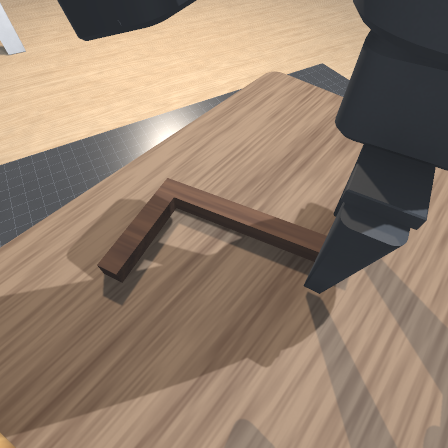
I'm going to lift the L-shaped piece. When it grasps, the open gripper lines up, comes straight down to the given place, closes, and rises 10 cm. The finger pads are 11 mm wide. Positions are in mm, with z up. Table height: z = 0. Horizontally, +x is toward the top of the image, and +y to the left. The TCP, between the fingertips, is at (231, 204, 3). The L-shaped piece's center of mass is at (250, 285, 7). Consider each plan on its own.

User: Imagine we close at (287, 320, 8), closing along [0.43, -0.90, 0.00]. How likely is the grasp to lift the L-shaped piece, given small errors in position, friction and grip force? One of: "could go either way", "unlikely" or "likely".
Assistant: unlikely

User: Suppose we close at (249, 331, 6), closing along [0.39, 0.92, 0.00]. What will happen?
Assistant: It's held firmly, and lifts cleanly.

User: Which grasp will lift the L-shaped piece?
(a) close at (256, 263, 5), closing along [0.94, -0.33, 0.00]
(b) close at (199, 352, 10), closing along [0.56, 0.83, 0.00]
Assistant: (a)
